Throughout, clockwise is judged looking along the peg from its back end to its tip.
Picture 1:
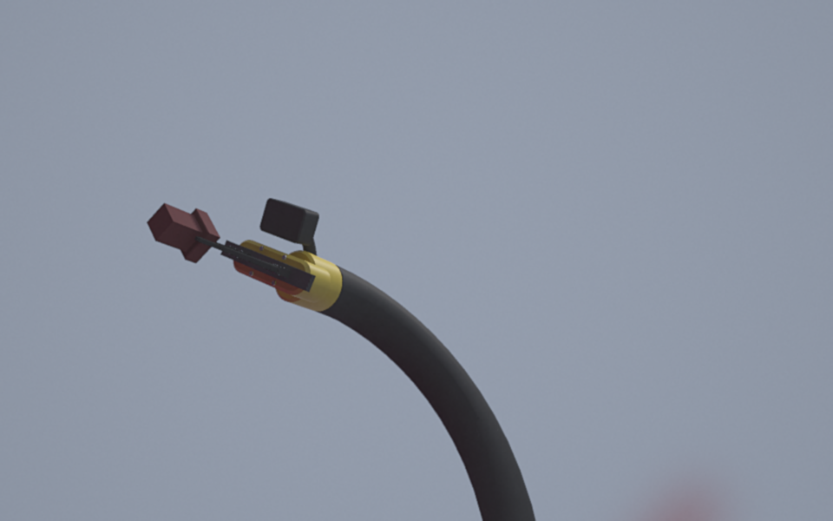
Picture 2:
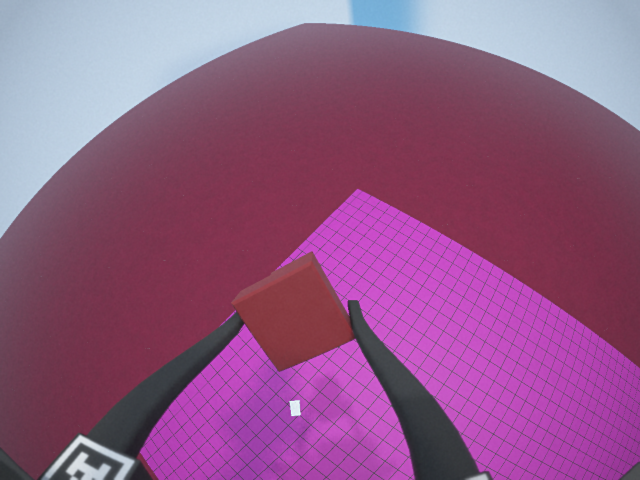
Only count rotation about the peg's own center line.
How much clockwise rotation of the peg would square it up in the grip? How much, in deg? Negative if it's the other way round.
29

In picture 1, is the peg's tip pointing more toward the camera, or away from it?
Toward

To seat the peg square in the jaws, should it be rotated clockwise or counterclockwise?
Clockwise
